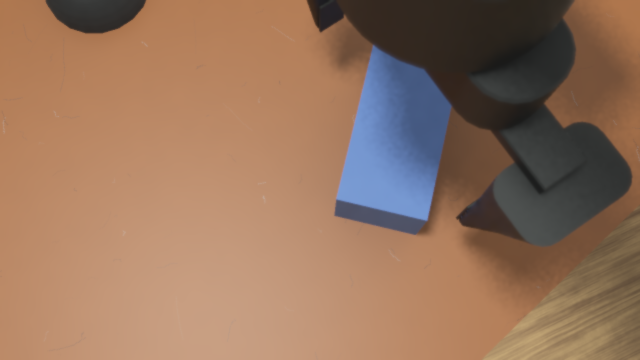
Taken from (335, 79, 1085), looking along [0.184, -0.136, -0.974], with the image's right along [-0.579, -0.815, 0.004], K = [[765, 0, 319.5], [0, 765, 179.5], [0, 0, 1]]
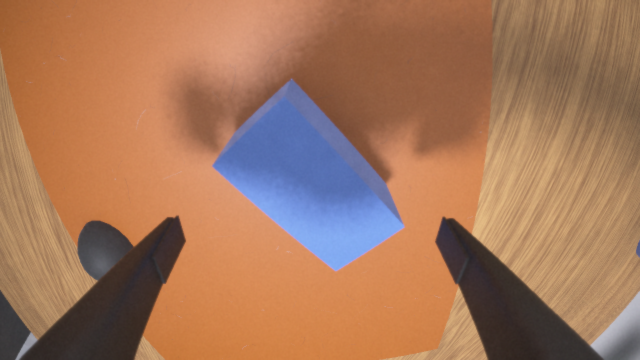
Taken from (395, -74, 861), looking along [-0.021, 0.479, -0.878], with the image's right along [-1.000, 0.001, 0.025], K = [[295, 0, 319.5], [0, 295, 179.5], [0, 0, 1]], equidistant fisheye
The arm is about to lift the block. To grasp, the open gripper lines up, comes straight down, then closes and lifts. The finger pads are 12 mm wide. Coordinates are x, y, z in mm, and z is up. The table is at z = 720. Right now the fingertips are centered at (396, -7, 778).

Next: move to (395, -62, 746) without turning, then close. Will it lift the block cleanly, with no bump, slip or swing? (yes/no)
no

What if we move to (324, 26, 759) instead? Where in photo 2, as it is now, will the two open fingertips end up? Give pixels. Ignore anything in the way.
(361, 258) and (522, 245)

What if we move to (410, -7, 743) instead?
(182, 184) and (385, 185)

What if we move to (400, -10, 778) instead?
(172, 221) and (432, 223)

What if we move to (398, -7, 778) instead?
(179, 228) and (435, 229)
